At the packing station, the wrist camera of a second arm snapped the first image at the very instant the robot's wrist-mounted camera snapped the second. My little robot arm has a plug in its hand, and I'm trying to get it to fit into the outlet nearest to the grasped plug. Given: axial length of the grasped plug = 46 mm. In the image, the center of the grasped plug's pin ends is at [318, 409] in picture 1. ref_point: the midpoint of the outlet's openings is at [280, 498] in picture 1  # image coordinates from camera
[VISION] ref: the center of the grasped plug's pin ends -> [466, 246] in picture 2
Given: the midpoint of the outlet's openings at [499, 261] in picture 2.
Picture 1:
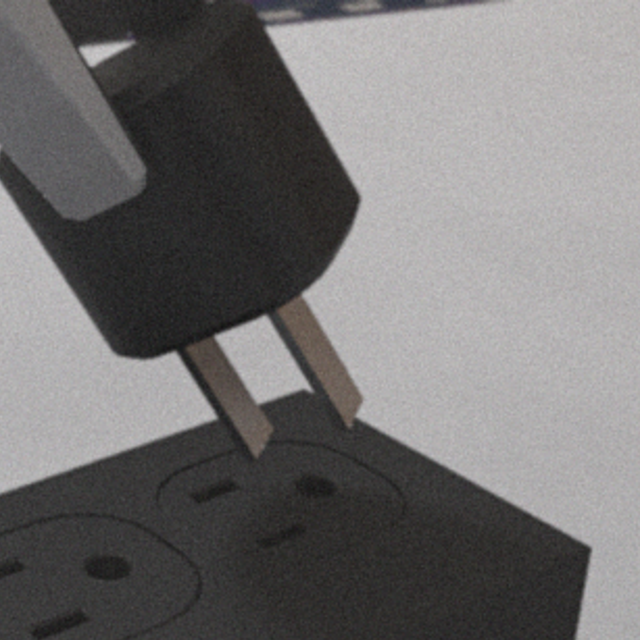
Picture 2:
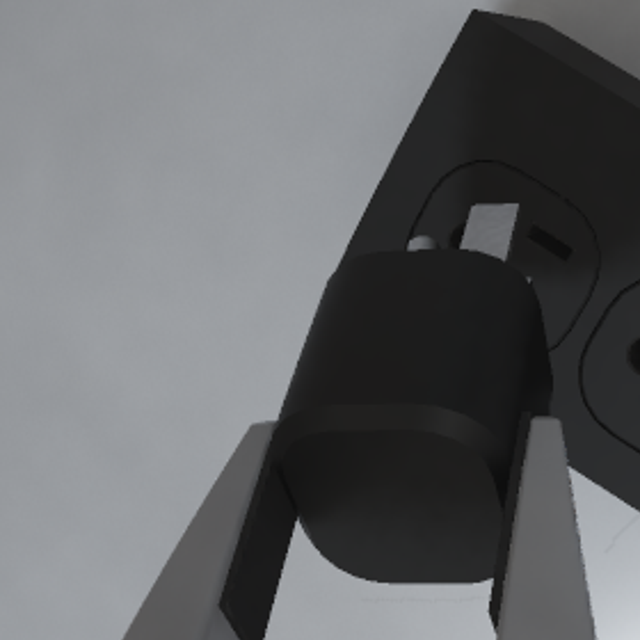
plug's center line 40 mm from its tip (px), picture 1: [141, 120]
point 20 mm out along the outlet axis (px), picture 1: [289, 352]
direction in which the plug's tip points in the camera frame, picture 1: [0.53, 0.77, 0.35]
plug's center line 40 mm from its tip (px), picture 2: [408, 472]
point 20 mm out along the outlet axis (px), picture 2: [448, 282]
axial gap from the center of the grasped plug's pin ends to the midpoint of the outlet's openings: 13.3 mm
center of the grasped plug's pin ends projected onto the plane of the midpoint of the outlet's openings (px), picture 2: [499, 234]
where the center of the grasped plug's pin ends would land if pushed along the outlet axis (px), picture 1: [311, 506]

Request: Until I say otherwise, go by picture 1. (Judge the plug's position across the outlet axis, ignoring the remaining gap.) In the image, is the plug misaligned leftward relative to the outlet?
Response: No

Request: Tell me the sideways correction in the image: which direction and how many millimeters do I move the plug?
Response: Left, 3.8 mm

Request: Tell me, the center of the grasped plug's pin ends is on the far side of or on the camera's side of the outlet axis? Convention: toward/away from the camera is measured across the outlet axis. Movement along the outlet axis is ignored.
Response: camera's side

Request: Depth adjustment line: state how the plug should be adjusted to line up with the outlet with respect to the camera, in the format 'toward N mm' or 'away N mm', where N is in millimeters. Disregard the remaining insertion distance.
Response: away 1.2 mm

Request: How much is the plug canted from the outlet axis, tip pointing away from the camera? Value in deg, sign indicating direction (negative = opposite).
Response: -2

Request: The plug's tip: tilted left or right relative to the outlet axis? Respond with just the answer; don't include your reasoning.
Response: right

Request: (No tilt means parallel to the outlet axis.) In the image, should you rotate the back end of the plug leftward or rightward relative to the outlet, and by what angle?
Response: Rightward, 32°

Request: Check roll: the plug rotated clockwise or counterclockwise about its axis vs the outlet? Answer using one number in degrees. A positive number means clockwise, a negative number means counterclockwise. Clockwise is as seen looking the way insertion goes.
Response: -30

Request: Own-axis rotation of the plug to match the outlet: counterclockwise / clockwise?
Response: clockwise

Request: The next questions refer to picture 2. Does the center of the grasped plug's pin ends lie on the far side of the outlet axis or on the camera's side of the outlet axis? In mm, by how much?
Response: camera's side, 1.5 mm
